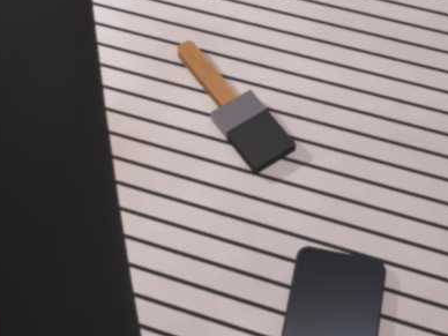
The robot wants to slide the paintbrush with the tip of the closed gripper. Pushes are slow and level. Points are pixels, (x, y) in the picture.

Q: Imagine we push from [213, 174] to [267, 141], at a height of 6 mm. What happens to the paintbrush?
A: It slides, and turns counterclockwise by about 20° (seen from above).
